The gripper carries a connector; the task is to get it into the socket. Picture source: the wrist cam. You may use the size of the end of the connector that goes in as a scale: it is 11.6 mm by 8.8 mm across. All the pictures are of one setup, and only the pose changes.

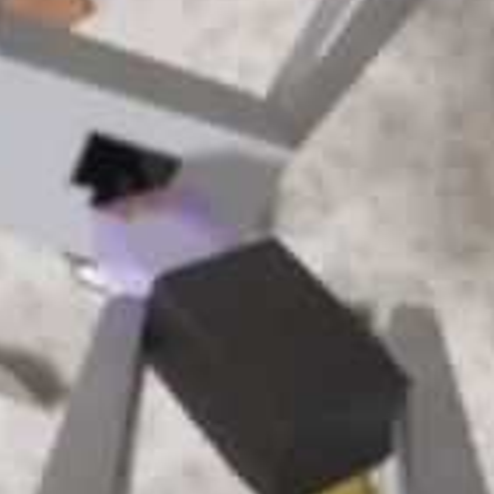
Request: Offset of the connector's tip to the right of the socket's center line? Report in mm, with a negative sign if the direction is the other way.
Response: -1
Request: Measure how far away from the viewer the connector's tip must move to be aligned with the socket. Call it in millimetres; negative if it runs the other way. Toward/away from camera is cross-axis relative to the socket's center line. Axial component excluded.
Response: +2
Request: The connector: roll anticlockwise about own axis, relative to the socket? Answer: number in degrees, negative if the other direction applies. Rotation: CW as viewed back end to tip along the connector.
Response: +23.8
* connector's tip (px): [138, 217]
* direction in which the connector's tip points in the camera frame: [-0.57, -0.56, 0.60]

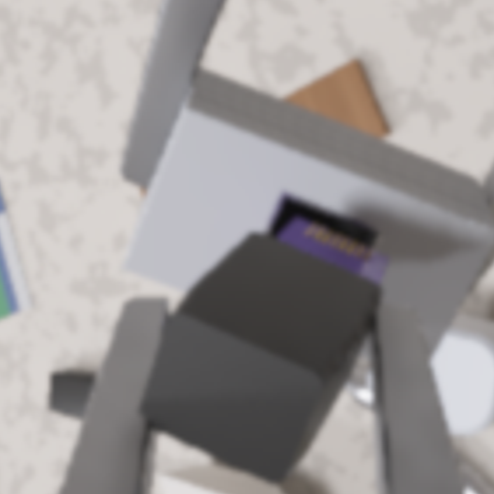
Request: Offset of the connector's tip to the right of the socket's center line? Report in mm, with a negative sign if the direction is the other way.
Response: +1
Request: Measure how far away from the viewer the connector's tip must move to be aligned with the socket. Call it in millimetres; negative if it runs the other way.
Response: -1
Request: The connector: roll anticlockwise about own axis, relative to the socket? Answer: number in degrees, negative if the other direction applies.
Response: +4.4
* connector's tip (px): [334, 262]
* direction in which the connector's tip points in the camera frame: [0.27, -0.28, 0.92]

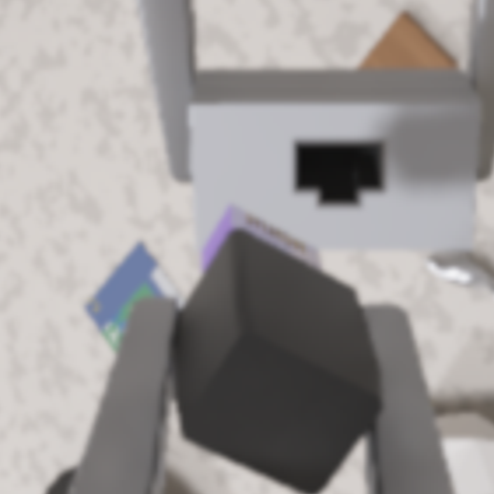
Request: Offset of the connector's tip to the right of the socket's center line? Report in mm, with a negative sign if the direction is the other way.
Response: -10
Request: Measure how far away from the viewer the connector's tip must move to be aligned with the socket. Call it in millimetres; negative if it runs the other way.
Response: +1
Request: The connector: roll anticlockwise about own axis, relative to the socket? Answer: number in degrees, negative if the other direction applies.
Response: -31.5
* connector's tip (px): [260, 249]
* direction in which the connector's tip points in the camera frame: [-0.08, -0.36, 0.93]

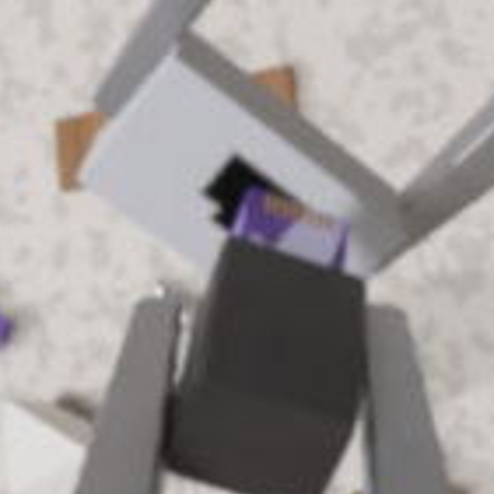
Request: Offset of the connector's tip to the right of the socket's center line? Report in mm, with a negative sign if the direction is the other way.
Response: +4
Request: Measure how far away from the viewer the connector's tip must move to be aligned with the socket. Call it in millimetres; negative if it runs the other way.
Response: +6
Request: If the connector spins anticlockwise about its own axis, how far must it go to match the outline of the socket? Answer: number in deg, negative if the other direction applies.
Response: -19.8
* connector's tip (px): [290, 226]
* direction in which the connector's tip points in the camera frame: [0.07, -0.51, 0.86]

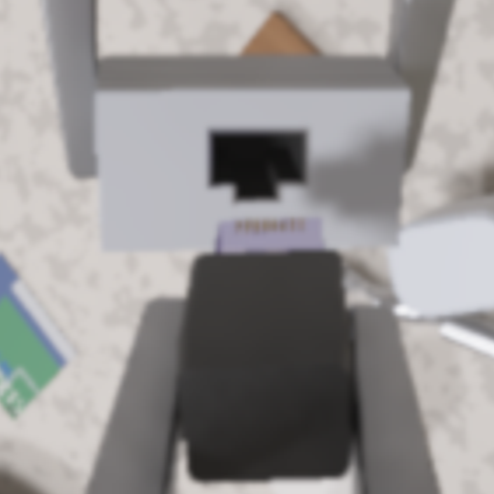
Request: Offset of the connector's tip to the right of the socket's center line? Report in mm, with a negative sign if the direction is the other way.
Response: -1
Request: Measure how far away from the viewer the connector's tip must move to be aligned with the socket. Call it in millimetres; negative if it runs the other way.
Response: -4
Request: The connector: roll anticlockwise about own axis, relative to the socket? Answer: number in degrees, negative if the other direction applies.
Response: +4.5
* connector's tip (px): [271, 244]
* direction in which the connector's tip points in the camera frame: [0.00, -0.39, 0.92]

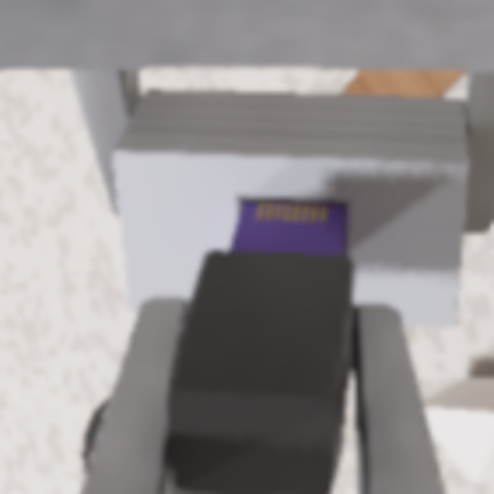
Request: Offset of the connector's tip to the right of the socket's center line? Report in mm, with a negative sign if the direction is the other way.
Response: 0
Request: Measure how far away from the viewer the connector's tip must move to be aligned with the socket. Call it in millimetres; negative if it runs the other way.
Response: 0
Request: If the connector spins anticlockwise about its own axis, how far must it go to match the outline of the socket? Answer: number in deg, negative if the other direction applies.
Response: 0.0
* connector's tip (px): [294, 228]
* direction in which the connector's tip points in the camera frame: [0.10, -0.50, 0.86]

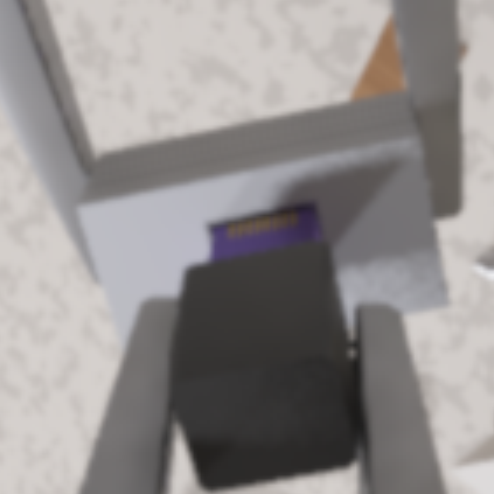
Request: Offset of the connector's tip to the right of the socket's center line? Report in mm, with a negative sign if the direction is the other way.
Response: 0
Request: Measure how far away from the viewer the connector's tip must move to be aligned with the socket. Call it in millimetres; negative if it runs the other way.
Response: 0
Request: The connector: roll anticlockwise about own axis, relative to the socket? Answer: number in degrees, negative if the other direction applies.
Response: 0.0
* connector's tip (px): [269, 243]
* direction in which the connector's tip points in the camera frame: [-0.01, -0.40, 0.92]

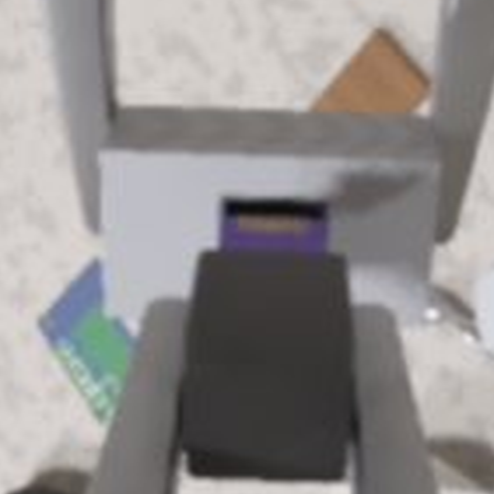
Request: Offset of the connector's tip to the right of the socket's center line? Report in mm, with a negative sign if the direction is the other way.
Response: 0
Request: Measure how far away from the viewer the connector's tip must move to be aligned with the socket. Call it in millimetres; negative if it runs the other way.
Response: 0
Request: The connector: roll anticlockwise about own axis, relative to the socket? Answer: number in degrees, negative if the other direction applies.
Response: 0.0
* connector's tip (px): [272, 244]
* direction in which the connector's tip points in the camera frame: [0.00, -0.39, 0.92]
